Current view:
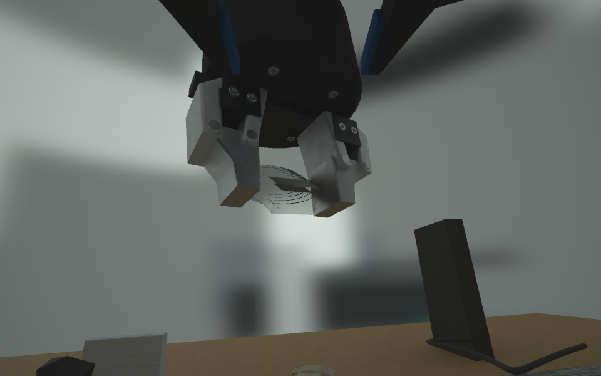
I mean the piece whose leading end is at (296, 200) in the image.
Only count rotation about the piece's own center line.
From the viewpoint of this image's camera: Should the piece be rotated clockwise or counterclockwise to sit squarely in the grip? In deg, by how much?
Clockwise, 5°
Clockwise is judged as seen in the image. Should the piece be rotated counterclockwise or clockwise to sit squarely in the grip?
Clockwise
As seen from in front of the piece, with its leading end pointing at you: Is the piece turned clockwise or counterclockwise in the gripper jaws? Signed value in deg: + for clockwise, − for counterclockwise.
-5
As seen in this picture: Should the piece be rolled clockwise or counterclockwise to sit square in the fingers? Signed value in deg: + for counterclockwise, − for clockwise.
-5
